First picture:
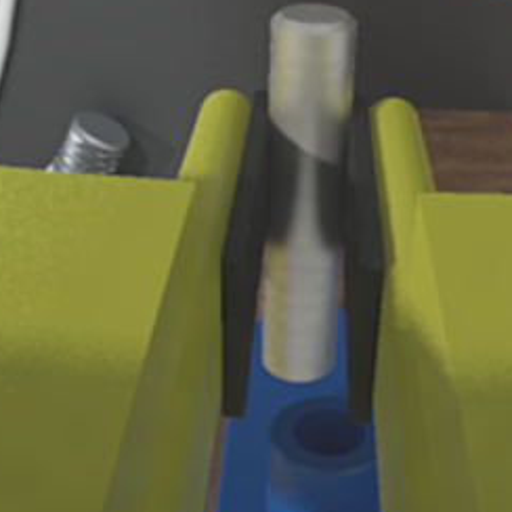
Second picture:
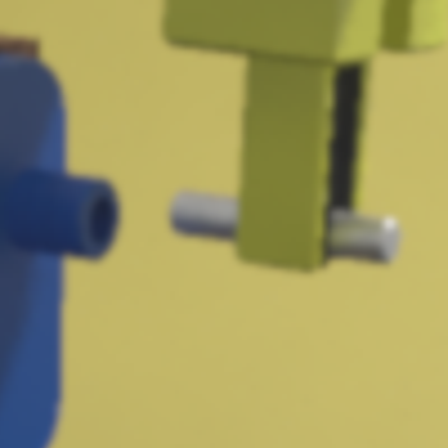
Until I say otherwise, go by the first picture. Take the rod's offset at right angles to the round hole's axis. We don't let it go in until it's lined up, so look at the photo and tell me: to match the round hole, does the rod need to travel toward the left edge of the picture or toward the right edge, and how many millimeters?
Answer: Toward the right edge, 3.2 mm
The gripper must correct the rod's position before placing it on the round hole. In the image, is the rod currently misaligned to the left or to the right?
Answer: To the left
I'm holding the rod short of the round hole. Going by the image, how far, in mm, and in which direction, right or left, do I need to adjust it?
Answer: 3.2 mm, right
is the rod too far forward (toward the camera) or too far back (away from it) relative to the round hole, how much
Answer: too far forward, 2.1 mm
